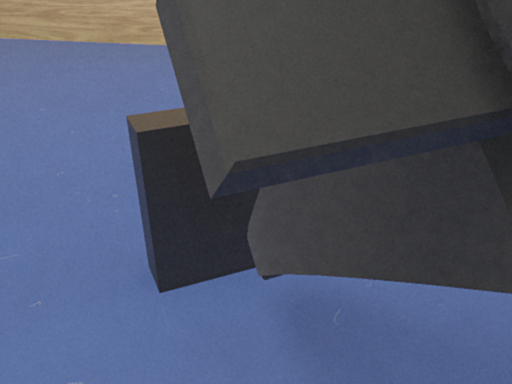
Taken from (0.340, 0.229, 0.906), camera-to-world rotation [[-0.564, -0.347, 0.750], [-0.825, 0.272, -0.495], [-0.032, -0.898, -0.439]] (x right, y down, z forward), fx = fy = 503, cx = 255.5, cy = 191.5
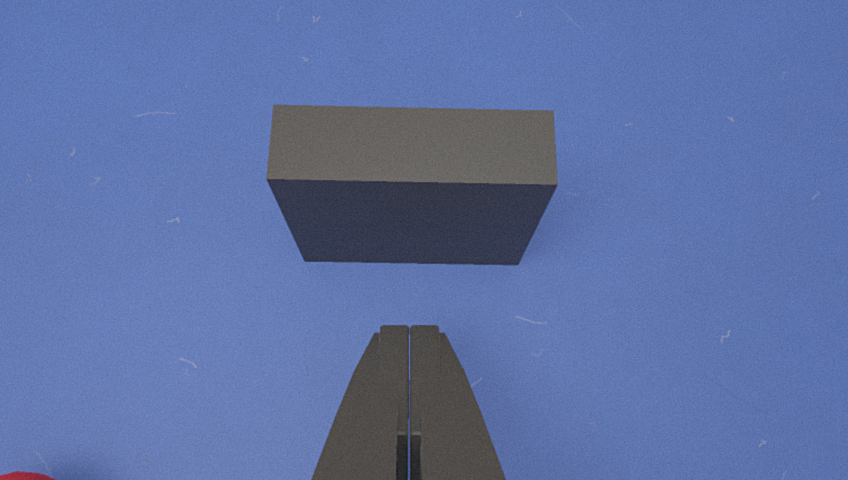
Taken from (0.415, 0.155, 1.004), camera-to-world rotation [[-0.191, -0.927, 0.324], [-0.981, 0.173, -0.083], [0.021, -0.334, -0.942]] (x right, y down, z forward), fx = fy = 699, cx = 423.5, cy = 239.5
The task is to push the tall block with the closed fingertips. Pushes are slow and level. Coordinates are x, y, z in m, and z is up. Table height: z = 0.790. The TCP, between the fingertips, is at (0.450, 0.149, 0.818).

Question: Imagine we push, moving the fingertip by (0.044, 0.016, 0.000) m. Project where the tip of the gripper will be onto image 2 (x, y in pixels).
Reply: (326, 207)

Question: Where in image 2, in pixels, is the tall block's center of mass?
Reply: (412, 196)

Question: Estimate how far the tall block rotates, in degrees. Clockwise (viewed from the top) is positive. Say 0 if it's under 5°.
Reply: 19

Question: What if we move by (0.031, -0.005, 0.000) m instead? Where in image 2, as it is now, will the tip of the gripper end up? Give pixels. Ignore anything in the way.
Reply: (406, 235)

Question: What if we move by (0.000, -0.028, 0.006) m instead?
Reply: (513, 323)

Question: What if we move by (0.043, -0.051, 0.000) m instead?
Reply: (554, 171)

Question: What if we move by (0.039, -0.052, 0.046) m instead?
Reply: (602, 103)

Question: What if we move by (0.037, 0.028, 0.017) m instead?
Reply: (277, 215)
